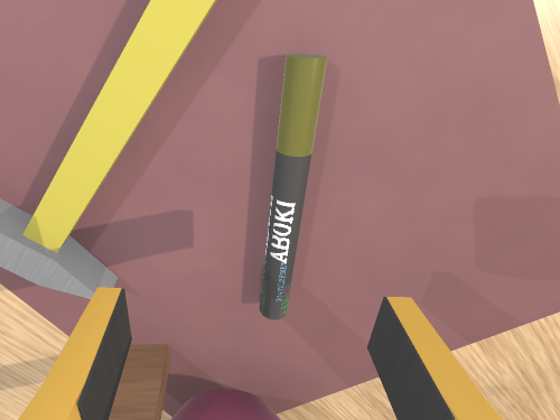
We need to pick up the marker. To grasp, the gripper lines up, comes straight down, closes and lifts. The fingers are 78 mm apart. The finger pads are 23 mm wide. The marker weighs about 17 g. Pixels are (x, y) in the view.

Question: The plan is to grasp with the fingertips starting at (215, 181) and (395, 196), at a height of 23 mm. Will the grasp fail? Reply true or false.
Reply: true
